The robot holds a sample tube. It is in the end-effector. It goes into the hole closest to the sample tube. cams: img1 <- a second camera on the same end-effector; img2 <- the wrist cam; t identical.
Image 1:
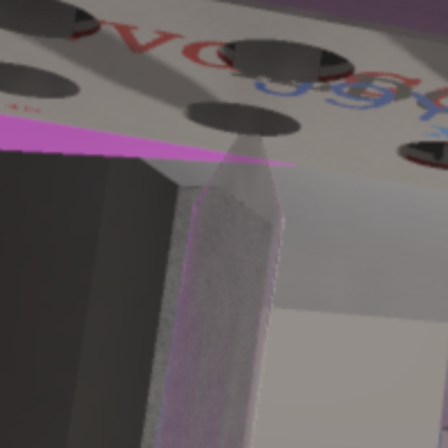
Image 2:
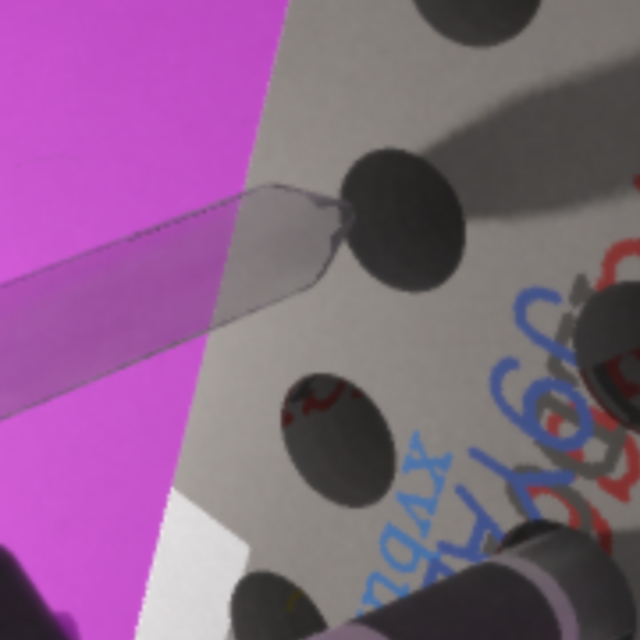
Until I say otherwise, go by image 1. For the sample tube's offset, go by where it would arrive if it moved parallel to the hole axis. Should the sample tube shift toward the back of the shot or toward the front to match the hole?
Toward the front

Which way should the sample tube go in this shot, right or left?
It should go left.

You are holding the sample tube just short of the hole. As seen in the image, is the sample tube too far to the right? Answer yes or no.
Yes

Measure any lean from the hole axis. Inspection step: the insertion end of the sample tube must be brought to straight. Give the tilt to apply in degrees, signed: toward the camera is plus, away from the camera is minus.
6°
